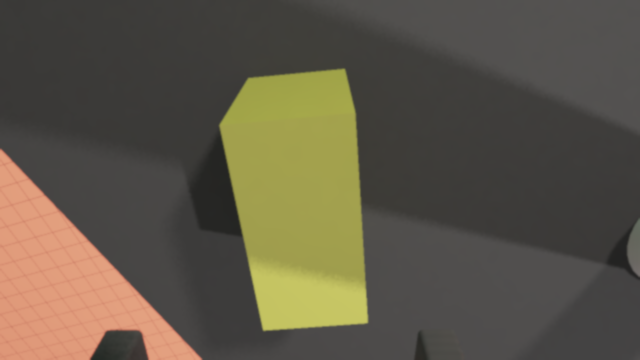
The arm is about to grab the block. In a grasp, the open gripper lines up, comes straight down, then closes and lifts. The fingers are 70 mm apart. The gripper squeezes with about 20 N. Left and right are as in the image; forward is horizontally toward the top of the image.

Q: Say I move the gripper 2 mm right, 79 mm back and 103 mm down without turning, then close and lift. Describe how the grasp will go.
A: It slips out as the fingers close.
